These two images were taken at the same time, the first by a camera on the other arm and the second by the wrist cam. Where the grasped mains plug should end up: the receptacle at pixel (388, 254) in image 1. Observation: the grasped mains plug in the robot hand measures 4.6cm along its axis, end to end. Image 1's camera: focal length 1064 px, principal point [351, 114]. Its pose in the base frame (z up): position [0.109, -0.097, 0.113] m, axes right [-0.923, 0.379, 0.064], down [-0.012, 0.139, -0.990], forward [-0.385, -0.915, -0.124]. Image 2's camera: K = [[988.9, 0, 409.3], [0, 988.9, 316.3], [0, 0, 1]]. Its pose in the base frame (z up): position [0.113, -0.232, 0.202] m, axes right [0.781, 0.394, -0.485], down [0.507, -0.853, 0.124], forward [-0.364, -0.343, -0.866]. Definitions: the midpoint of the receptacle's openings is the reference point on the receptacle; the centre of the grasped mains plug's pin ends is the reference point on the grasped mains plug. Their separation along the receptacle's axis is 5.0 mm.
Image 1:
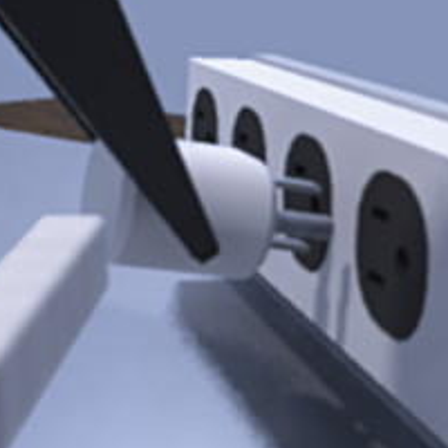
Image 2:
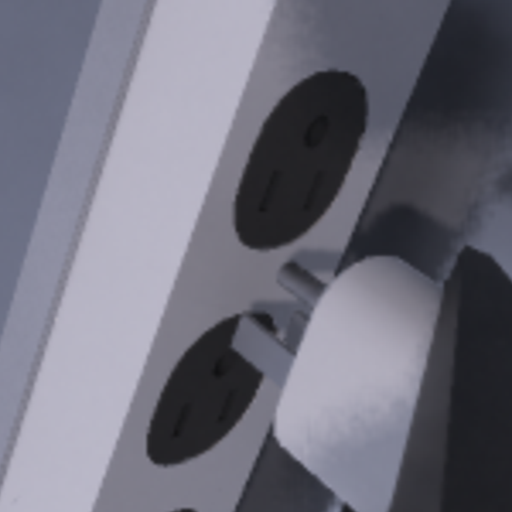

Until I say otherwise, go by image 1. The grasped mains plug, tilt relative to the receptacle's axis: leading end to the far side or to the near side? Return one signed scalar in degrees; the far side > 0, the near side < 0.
3.8
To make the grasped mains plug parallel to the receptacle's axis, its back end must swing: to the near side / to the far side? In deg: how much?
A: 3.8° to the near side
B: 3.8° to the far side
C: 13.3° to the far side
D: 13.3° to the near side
B
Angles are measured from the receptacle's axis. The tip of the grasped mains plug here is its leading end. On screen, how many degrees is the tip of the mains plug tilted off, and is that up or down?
8.6°, down
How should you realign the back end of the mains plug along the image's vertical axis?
Tilt it down
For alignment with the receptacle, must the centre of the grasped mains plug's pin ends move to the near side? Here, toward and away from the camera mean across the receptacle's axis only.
yes
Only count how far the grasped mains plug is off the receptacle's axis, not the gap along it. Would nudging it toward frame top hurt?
Yes
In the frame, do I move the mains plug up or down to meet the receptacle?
down
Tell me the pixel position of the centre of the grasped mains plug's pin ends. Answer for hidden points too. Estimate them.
[319, 222]
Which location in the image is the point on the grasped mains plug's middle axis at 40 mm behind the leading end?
[130, 196]
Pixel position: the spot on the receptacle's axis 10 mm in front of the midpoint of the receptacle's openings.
[339, 256]
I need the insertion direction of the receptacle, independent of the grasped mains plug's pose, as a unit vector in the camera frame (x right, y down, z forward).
[0.92, 0.01, 0.38]
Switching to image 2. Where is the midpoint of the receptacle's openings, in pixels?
[304, 163]
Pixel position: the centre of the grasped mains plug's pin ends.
[274, 301]
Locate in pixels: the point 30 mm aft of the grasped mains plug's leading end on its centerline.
[393, 393]
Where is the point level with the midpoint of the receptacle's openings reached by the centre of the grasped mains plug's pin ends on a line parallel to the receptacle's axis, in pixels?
[253, 287]
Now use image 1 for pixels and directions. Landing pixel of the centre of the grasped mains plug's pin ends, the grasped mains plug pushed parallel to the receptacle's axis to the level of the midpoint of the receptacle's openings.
[341, 221]
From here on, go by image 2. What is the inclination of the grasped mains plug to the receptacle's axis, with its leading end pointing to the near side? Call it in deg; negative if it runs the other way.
-9.2
